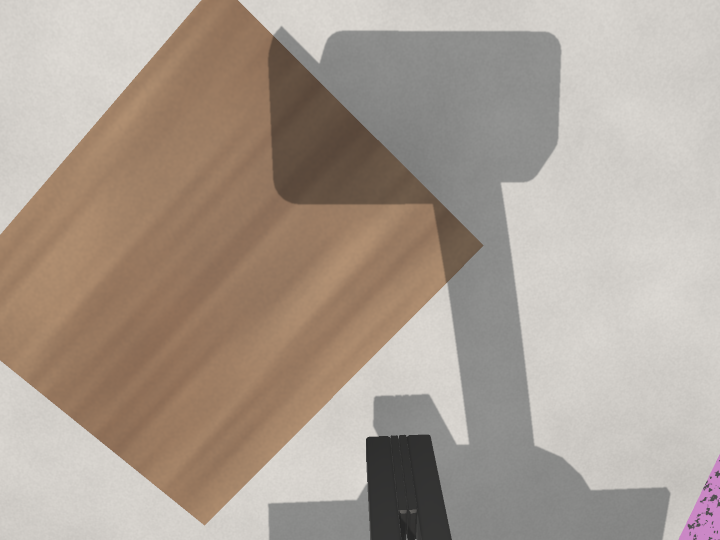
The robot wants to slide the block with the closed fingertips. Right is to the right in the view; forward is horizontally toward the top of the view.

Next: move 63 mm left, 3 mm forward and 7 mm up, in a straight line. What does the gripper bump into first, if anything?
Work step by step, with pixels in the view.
Path of the gripper's tip: (397, 448) to (123, 455)
Height above the table: 20 mm to 27 mm
After 25 mm, a finger hits the block at (259, 440).
Answer: The block
